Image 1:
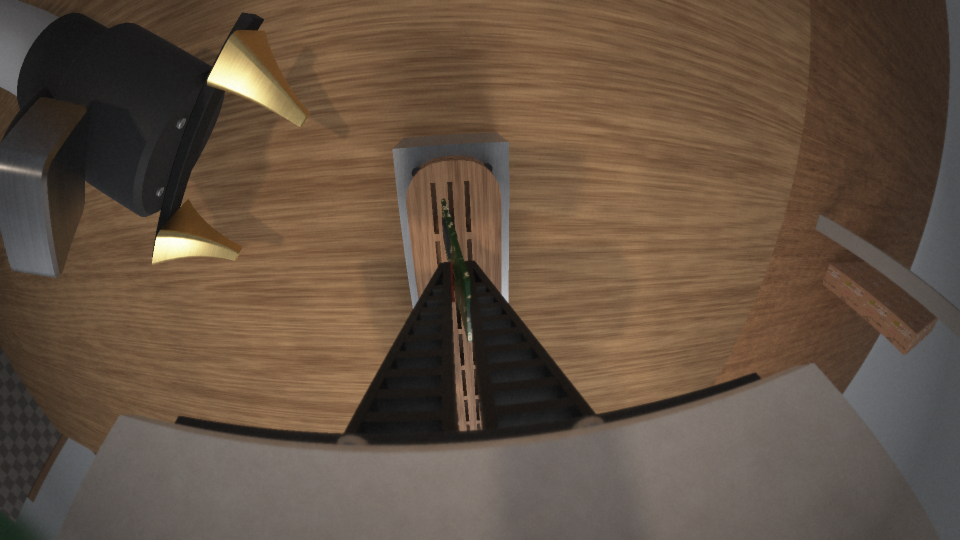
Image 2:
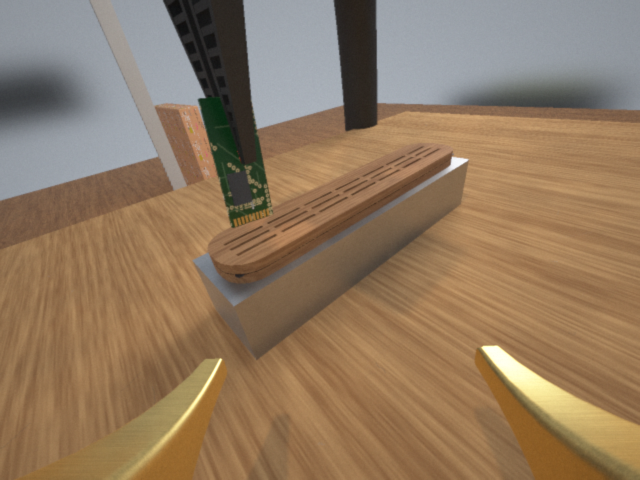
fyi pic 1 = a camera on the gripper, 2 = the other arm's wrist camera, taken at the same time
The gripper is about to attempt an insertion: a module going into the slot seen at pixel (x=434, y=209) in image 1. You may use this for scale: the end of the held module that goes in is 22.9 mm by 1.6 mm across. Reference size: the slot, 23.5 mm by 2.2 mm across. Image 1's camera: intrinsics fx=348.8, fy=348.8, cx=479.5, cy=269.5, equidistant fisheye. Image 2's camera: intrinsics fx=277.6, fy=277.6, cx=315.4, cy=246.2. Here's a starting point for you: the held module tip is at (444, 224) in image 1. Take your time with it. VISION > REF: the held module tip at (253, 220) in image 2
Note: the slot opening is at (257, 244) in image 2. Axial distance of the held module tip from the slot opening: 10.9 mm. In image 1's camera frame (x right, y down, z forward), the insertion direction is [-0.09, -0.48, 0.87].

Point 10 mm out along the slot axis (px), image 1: (433, 216)
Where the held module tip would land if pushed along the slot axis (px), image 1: (444, 215)
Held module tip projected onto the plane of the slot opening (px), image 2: (258, 239)
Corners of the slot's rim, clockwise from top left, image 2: (235, 254), (275, 233), (277, 235), (238, 256)
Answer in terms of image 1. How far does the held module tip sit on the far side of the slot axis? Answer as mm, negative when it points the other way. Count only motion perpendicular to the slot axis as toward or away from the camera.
3
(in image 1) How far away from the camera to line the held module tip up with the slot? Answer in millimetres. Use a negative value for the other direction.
-3
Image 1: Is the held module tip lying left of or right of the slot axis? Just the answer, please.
Right
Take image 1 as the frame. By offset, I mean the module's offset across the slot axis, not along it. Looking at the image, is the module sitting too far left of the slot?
No
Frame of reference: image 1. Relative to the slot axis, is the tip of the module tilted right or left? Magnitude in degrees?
7.5 deg left
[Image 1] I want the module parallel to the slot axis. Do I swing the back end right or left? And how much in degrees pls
7.5 deg left
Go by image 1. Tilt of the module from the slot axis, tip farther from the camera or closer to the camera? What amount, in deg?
5.7 deg closer
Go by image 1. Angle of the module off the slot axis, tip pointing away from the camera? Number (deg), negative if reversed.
-5.7
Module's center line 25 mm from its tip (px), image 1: (453, 256)
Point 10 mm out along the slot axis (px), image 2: (252, 227)
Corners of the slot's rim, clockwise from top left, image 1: (430, 183), (435, 182), (439, 233), (434, 234)
